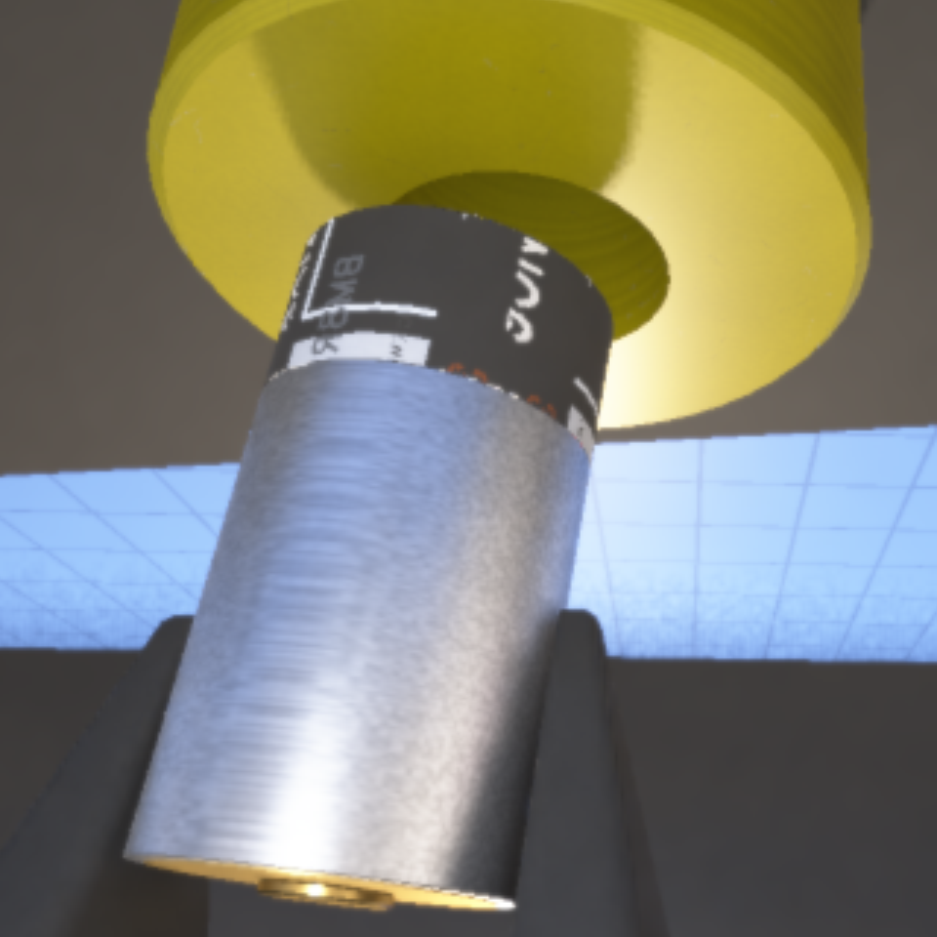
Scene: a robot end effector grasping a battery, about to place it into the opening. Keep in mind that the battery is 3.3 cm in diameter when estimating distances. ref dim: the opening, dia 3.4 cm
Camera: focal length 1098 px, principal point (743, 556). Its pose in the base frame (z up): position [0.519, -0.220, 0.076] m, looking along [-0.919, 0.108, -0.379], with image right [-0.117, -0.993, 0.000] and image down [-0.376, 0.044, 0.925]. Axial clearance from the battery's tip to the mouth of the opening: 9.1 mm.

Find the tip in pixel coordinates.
(462, 303)
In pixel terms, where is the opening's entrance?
(525, 272)
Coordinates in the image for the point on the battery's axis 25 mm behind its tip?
(414, 514)
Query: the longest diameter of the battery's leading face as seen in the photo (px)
320 px
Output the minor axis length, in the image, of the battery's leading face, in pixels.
162 px
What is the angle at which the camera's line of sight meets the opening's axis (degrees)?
54°
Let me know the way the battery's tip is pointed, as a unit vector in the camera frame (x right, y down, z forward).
[0.10, -0.93, 0.36]
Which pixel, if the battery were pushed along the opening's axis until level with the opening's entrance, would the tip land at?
(470, 235)
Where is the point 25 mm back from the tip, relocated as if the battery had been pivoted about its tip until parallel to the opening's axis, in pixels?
(438, 513)
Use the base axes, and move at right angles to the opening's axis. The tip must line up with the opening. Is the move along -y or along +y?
-y
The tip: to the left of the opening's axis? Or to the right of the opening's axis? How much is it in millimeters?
Left, 6.4 mm
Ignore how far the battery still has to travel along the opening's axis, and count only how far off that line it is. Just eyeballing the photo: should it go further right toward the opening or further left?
It should go further right.
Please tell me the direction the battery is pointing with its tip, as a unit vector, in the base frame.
[0.00, -0.10, -0.99]
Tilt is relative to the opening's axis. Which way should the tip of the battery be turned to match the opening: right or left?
Left
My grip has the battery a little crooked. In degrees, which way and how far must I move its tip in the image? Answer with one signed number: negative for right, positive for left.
5°
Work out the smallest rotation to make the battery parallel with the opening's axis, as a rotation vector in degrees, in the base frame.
[6, 0, 0]
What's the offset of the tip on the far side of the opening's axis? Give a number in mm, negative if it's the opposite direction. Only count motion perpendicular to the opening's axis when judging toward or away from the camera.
-5.2
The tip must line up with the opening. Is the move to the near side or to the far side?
Far side
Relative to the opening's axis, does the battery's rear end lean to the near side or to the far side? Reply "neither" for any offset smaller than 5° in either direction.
neither
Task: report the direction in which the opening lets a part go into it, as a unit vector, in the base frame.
[0.00, 0.00, -1.00]
